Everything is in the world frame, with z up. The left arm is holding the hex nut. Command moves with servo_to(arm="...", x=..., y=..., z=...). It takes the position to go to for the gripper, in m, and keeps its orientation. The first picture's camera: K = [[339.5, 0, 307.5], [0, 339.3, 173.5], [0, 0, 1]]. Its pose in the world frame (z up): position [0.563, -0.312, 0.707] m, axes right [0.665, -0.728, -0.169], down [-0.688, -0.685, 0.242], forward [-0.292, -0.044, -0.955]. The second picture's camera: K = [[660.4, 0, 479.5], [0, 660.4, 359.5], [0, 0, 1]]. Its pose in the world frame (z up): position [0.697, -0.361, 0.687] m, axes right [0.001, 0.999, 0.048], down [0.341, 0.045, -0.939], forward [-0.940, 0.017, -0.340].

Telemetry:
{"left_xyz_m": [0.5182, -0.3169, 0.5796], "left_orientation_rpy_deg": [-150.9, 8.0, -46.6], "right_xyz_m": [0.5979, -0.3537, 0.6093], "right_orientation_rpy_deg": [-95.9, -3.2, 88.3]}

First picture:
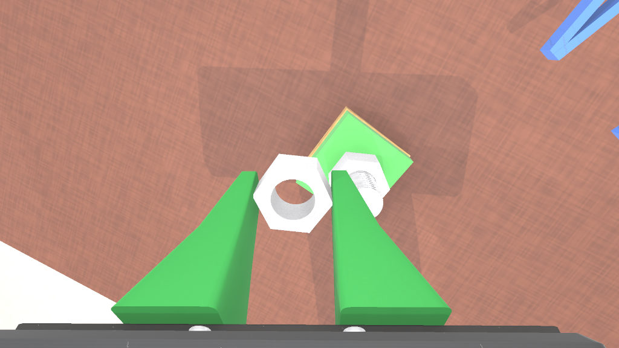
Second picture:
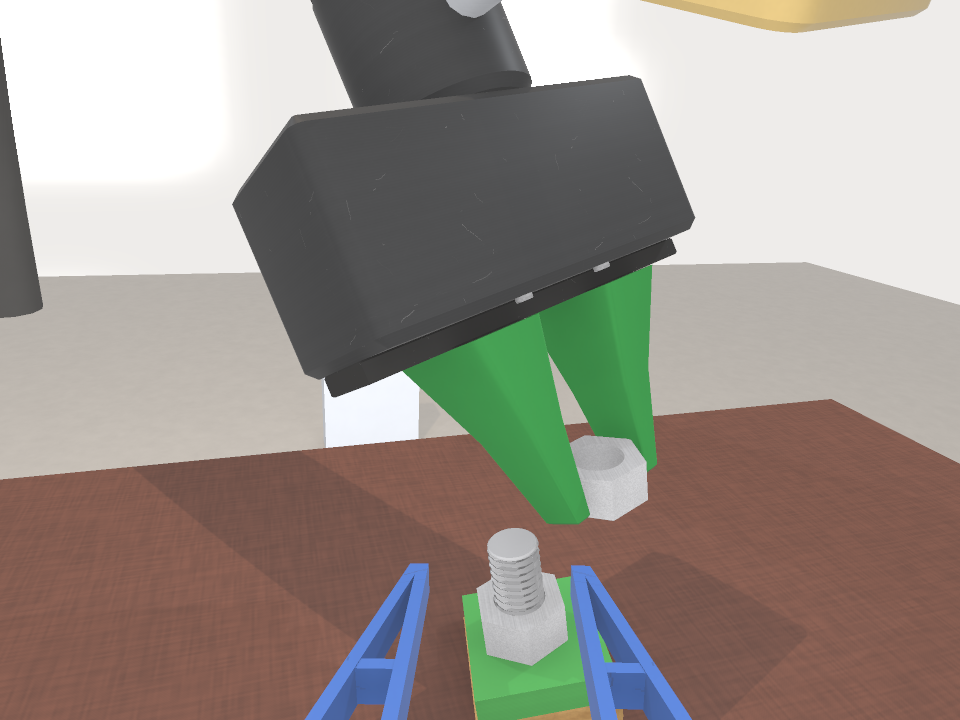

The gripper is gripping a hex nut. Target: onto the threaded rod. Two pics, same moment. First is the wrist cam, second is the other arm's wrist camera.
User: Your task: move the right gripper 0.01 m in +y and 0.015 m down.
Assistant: servo_to(arm="right", x=0.5979, y=-0.3437, z=0.5943)
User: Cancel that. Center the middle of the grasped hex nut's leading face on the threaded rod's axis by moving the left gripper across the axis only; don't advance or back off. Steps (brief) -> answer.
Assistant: Now at [0.5182, -0.3169, 0.5796]
Move by [0.0115, -0.0285, -0.0052]
x: 0.5182 + 0.0115 = 0.5297
y: -0.3169 - 0.0285 = -0.3454
z: 0.5796 - 0.0052 = 0.5744
Answer: servo_to(arm="left", x=0.5297, y=-0.3454, z=0.5744)
